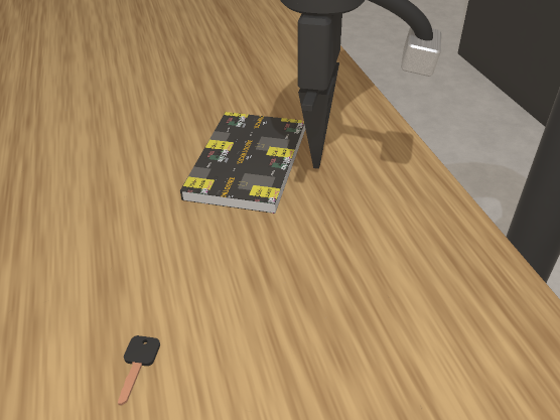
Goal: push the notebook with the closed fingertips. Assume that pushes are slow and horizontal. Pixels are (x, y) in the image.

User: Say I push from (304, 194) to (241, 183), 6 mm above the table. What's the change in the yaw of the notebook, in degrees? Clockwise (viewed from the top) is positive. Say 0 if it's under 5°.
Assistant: 22

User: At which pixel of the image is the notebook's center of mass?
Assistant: (247, 157)

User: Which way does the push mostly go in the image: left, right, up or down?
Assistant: left
